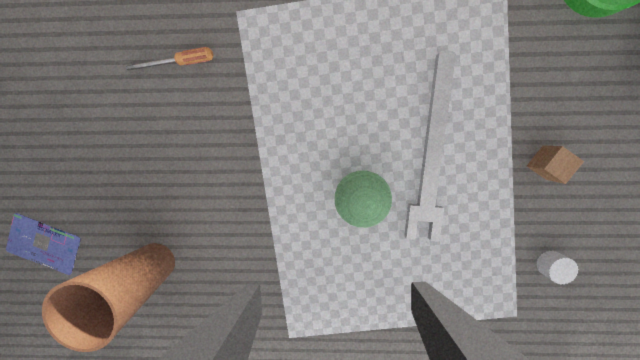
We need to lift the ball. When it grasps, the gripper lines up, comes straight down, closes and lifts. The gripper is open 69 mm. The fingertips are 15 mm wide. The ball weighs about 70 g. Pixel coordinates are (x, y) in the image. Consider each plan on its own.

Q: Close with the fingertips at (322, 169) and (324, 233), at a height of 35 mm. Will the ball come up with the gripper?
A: No

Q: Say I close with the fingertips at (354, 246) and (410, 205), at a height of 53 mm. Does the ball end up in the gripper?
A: No

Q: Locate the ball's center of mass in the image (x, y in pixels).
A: (362, 198)

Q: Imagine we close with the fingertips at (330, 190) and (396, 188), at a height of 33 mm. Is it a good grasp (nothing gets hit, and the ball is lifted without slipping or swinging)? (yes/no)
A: yes
